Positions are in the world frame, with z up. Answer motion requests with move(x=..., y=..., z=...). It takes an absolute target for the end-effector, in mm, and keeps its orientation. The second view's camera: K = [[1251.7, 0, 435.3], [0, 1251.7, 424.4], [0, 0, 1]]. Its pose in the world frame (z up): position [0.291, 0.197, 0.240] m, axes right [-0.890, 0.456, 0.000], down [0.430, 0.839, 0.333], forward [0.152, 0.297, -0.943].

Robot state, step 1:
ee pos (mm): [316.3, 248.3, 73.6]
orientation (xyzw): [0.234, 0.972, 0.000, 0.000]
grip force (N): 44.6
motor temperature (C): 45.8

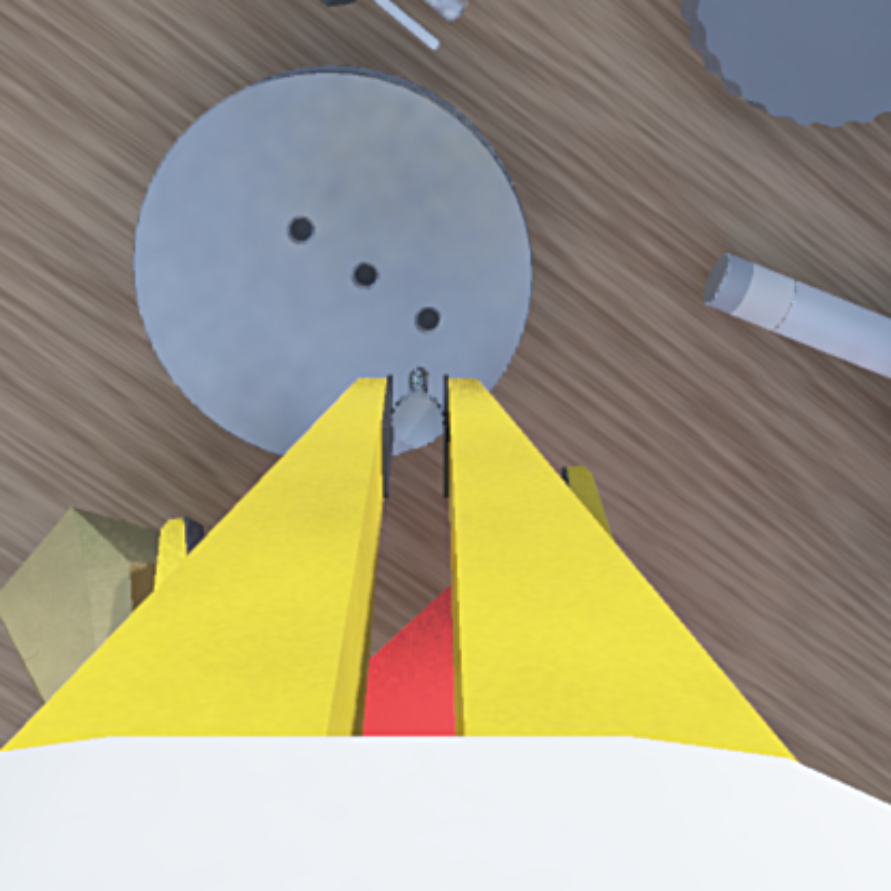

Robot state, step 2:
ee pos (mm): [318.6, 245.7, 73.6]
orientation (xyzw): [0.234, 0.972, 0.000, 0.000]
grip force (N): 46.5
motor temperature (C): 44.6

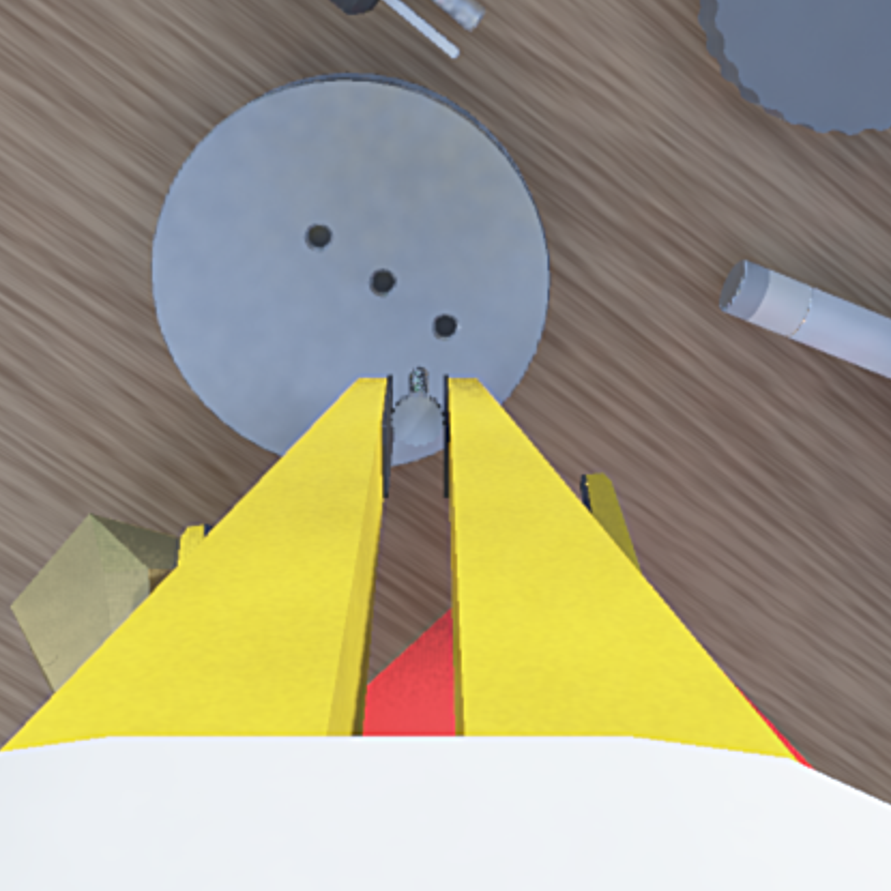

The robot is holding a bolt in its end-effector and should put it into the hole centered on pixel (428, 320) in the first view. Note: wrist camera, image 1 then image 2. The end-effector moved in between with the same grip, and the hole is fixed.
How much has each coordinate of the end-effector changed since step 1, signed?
[2.3, -2.6, 0.0]

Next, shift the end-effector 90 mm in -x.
move(x=228.6, y=245.7, z=73.6)
